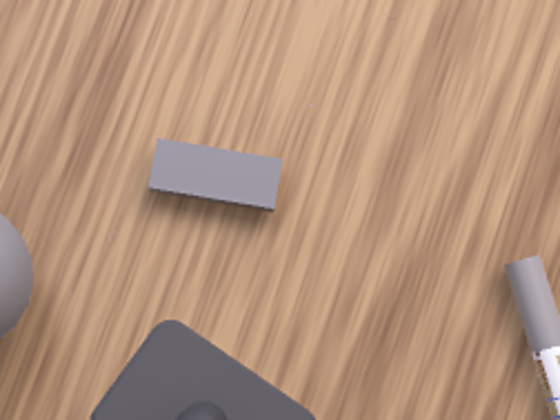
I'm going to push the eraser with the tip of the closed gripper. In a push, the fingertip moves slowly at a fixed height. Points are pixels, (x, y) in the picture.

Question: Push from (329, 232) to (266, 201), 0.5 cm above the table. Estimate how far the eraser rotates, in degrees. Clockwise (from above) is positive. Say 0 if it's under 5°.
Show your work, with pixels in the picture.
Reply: In the picture, it goes mostly left.
The center of mass is at (215, 175).
The push's line passes through the center of mass.
Pushing left, through the center of mass, slides it with almost no turn.
Answer: 0
